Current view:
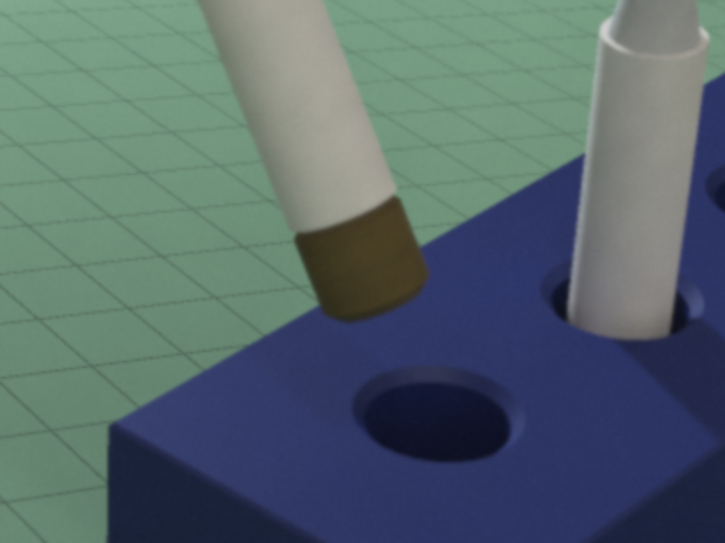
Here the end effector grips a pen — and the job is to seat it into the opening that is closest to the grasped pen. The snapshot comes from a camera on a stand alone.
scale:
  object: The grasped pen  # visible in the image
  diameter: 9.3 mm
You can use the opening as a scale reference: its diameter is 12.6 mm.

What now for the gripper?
Tilt the pen's back end 25.0° to the right and 15.6° toward the viewer, pivoting on its leading end. Move the pen 5.5 mm to the right and 5.0 mm away from the viewer. Then guide it straight in.
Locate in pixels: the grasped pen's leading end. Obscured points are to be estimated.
(380, 303)
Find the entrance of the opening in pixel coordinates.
(438, 412)
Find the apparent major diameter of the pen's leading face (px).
89 px
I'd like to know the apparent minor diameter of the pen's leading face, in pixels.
22 px
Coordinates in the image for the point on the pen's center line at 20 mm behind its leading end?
(291, 79)
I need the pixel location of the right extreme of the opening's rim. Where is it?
(512, 419)
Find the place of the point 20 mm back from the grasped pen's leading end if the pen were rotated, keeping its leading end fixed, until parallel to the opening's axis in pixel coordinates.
(395, 86)
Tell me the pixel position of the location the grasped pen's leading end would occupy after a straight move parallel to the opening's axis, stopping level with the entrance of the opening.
(370, 439)
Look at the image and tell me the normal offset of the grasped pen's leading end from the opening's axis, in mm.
7.4 mm
